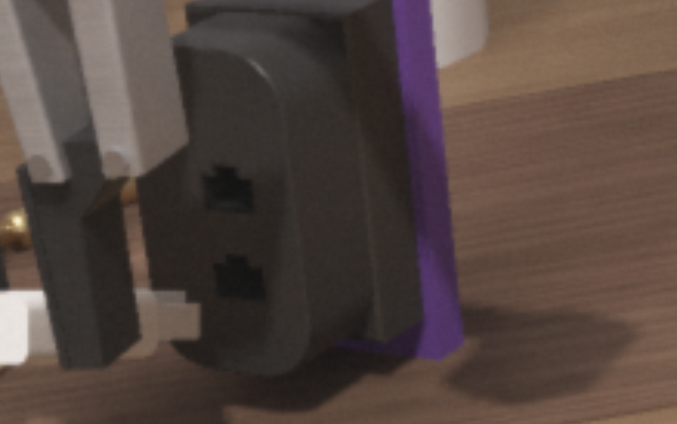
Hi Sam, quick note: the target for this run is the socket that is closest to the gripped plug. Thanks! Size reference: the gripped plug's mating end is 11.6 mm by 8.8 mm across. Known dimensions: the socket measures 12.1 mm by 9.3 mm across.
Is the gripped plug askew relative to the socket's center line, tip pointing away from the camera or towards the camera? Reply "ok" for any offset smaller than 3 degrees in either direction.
Away
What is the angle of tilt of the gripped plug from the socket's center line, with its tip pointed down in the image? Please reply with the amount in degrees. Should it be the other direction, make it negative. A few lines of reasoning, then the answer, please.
Tip at (175, 319)
50 mm back along its center line: (10, 328)
If it were straight, that would be at (14, 415)
The difference has a component of 76.8 px up in the image
At about 5.58 px/mm, that's 76.8 / 5.58 = 13.8 mm
Its rear end leans asin(13.8 / 50) = 16° that way, so its tip points down in the image
Final answer: +16
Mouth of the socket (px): (240, 282)
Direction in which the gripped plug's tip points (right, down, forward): [0.58, -0.16, 0.80]
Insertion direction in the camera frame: [0.57, -0.46, 0.68]
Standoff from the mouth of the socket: 21.7 mm
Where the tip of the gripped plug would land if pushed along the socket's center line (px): (240, 281)
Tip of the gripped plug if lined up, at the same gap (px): (175, 320)
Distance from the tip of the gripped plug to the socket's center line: 0.2 mm
